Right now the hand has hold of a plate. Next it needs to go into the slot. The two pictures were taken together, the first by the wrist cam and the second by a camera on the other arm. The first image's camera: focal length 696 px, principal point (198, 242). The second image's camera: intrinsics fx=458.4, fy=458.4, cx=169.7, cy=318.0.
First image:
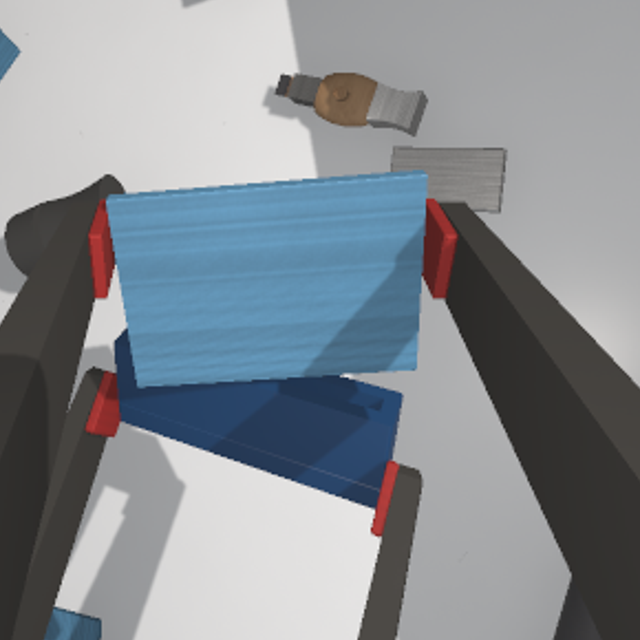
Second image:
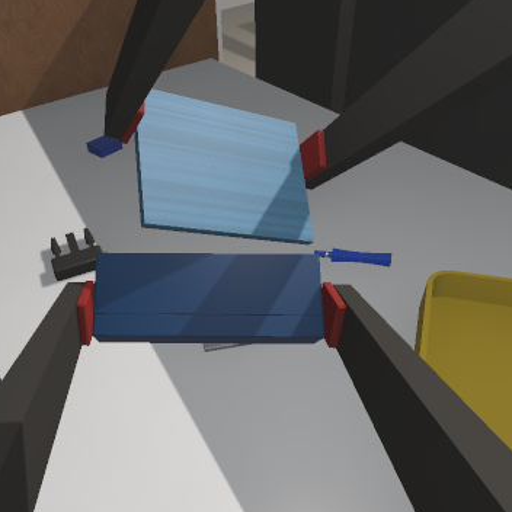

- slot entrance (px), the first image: (250, 366)
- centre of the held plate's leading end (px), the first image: (274, 375)
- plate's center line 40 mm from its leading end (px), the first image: (264, 192)
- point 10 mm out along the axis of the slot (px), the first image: (251, 329)
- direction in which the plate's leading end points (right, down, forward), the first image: [0.10, 0.89, 0.45]
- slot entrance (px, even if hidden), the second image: (206, 259)
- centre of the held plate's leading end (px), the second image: (234, 235)
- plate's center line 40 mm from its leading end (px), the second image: (219, 111)
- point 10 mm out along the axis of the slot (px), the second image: (206, 228)
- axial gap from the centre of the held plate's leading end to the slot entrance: 5 mm
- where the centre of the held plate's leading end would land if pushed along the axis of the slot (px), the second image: (234, 252)
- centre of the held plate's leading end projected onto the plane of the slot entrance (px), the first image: (273, 394)

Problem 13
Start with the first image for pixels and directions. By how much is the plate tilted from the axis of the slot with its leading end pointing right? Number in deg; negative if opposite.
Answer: 5

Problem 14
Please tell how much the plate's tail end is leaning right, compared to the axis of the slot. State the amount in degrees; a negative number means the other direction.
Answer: -5

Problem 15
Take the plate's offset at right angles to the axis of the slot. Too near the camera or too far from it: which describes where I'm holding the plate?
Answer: Too near the camera.

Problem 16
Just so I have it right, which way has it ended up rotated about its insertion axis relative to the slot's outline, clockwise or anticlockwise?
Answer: Anticlockwise

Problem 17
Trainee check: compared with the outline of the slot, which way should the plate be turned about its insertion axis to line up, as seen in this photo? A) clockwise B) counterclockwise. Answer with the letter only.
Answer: A

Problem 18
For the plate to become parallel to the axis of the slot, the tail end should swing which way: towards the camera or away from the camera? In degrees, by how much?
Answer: towards, 2 deg

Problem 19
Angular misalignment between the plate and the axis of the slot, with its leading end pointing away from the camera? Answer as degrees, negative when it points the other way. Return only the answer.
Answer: -2

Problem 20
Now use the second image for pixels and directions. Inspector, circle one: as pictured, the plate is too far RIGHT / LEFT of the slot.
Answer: Right
